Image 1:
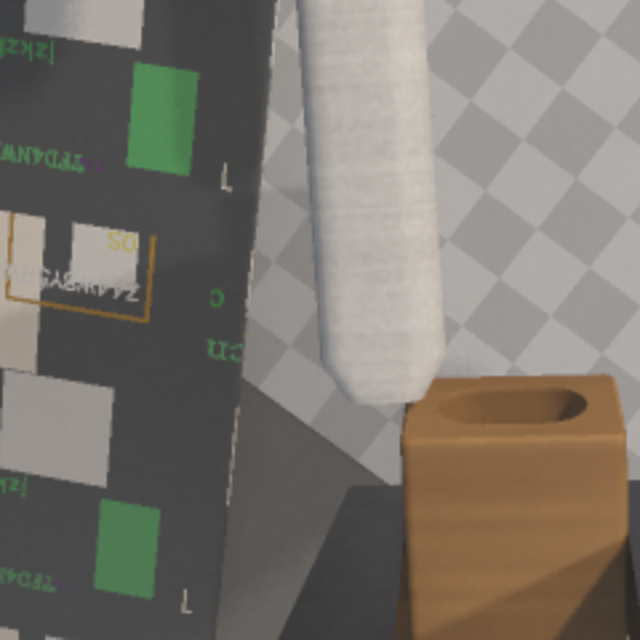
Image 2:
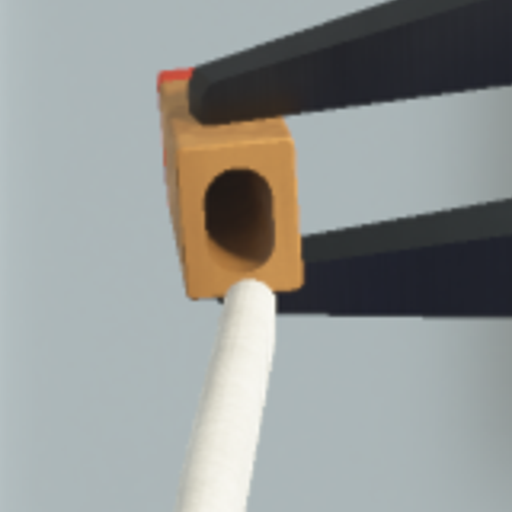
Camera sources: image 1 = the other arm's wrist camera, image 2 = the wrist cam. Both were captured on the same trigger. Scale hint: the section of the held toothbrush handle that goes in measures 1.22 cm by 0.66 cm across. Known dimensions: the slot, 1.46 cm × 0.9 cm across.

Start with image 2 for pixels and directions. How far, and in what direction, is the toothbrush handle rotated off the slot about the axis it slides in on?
5 degrees clockwise
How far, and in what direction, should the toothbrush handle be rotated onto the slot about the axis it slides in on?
5 degrees counterclockwise
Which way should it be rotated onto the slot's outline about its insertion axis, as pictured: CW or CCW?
CCW
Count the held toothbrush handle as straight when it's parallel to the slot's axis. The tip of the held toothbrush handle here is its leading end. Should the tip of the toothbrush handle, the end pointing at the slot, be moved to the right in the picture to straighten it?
No
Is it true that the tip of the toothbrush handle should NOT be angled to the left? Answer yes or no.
no
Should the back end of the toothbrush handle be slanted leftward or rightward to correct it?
It should be slanted rightward.
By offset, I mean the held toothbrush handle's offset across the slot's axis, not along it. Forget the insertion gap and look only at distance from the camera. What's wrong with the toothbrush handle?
Too far from the camera.
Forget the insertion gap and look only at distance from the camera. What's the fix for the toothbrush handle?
Move it toward the camera.
